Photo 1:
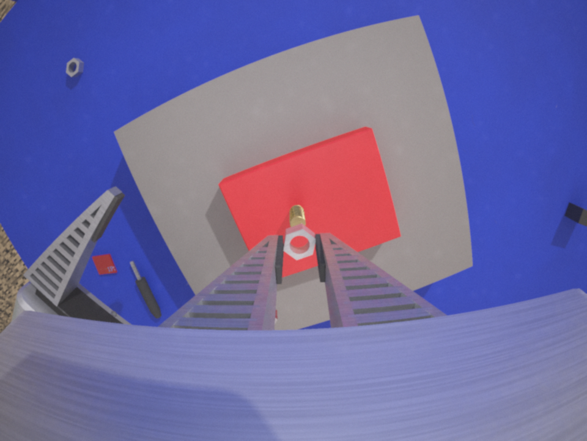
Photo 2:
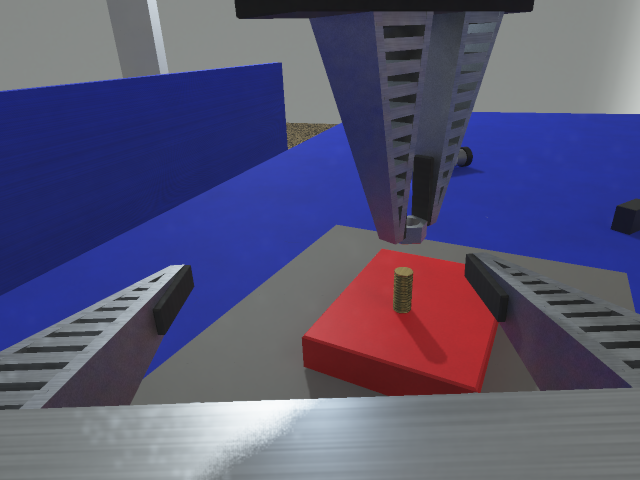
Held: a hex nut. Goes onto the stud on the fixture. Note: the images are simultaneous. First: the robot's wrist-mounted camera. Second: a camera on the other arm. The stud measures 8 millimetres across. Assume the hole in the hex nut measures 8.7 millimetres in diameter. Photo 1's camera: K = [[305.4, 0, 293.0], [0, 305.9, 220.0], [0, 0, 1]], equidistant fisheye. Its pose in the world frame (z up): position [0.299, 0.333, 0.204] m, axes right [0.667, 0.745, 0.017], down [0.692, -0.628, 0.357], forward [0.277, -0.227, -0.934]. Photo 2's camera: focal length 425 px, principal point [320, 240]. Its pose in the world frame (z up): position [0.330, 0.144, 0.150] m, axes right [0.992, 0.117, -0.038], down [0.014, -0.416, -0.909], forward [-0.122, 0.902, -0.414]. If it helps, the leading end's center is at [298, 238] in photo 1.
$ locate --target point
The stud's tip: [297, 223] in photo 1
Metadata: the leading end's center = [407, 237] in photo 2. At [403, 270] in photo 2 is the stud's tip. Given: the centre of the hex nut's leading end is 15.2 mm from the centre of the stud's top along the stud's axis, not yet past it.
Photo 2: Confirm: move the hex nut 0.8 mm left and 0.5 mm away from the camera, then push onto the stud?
Yes. It's already straight, so go ahead.
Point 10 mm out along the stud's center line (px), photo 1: [298, 231]
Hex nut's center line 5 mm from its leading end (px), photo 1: [299, 243]
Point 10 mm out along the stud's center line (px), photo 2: [404, 248]
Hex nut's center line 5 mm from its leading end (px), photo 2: [408, 225]
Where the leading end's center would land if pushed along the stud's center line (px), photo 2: [405, 271]
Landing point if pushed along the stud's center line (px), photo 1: [297, 225]
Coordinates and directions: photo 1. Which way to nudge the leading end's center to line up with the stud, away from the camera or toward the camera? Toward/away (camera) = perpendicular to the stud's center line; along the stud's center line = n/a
Toward
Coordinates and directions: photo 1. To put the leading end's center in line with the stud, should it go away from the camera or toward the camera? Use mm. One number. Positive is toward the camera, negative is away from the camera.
+0.9
